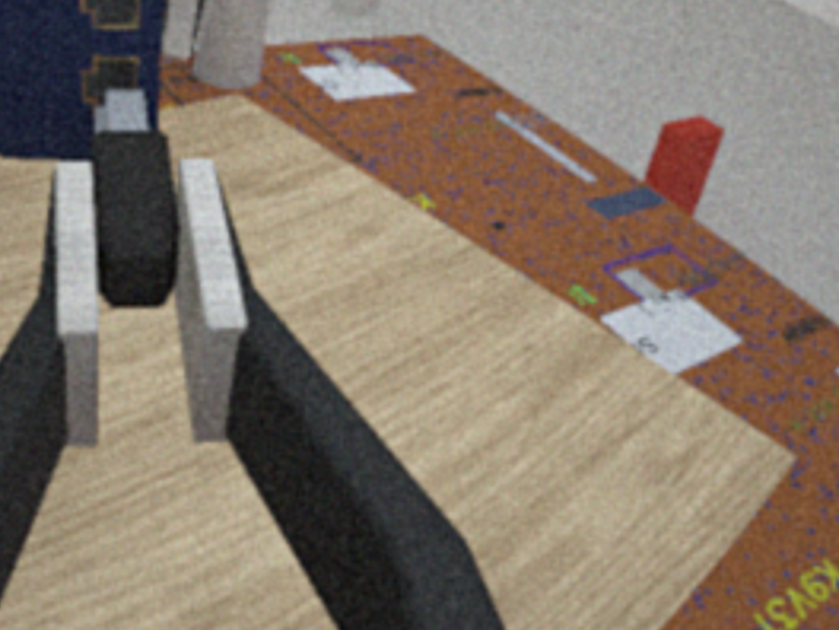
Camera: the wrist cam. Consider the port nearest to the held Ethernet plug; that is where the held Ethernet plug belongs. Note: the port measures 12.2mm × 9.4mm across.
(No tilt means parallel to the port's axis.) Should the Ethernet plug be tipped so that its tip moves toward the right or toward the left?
Its tip should move toward the right.

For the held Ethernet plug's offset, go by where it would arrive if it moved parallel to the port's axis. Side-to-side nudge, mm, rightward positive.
-2 mm

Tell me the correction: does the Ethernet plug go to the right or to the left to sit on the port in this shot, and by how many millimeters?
To the left, 2 millimeters

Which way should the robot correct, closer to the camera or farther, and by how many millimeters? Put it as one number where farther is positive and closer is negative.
-3 mm
